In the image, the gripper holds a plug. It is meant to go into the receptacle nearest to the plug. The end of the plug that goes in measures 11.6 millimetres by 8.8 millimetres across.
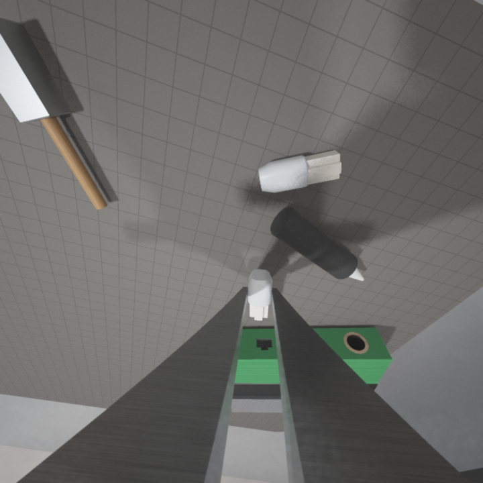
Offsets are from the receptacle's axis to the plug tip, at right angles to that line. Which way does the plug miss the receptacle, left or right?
left
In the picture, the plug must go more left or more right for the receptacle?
More right
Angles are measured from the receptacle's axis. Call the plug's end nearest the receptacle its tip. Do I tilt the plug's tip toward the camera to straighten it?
Yes.
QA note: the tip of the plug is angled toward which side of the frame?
Left
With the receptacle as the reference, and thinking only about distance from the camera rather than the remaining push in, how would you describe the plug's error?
Closer to the camera than the target
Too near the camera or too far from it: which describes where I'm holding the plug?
Too near the camera.
